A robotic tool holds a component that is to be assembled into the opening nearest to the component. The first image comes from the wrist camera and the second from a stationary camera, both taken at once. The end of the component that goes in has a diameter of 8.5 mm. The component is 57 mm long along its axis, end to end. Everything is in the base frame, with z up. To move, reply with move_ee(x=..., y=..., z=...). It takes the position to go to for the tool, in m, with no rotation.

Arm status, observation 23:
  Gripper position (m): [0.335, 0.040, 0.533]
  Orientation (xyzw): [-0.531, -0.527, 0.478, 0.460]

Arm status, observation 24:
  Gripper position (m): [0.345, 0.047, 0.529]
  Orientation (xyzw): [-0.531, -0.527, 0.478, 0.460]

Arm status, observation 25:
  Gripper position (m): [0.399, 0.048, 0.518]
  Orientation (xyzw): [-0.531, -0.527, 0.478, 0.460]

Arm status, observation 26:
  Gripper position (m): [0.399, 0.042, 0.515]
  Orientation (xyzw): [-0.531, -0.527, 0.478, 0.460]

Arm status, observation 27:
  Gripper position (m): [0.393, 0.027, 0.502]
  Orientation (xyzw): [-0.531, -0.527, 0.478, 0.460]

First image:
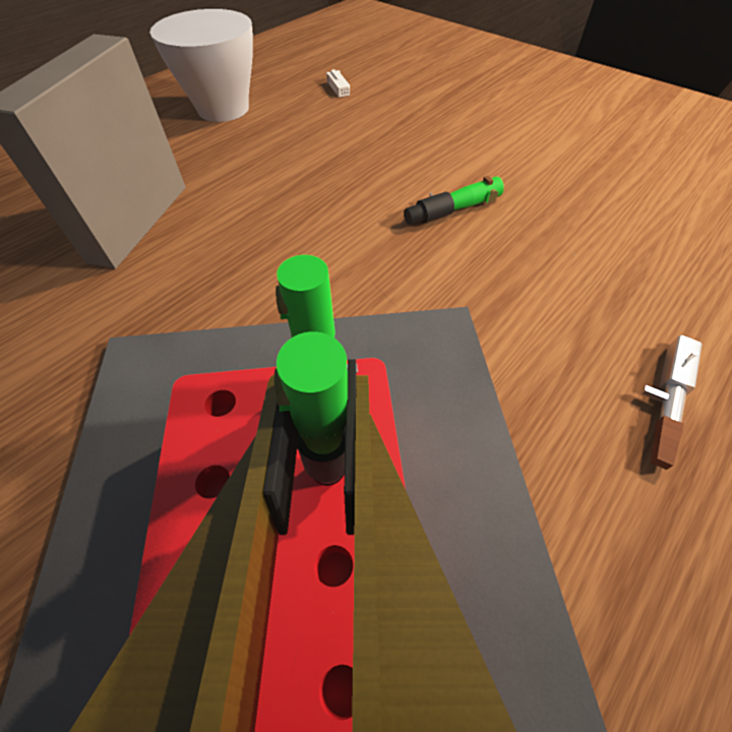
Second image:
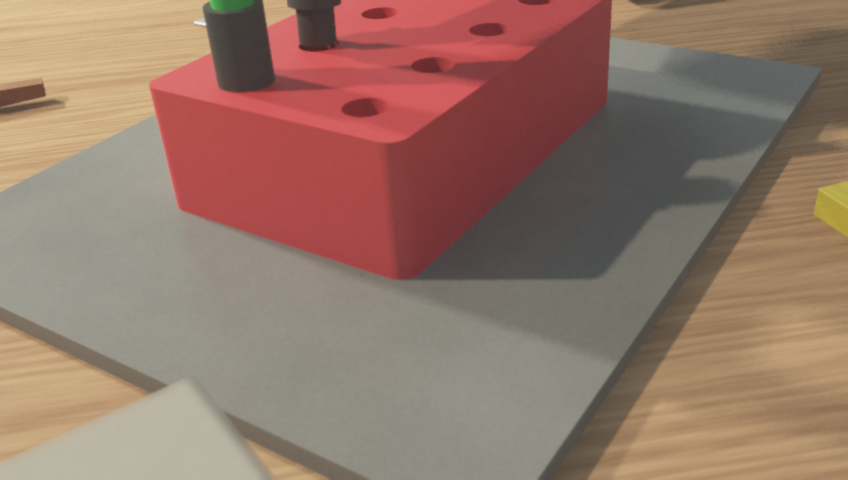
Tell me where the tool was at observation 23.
[0.335, 0.040, 0.533]
